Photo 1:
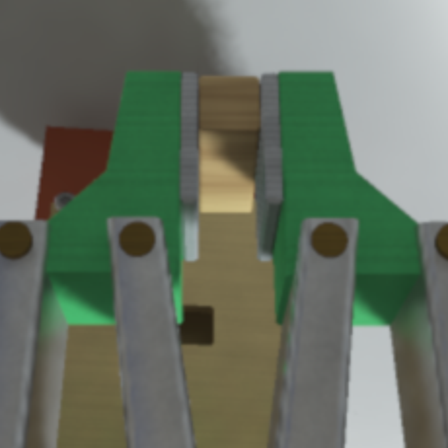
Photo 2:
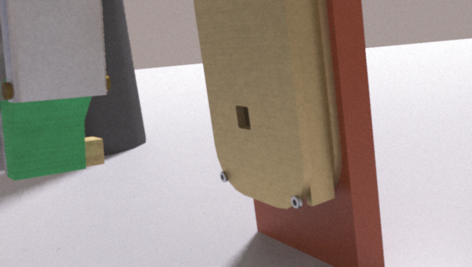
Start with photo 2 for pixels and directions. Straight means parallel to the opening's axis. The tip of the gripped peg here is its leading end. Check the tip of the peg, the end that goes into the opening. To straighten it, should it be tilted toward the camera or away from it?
Toward the camera
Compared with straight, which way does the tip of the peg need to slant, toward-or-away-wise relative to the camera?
Toward the camera
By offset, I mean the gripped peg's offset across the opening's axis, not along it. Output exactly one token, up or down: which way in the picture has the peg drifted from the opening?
up
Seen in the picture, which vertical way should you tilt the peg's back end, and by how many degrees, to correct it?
Down, 5°
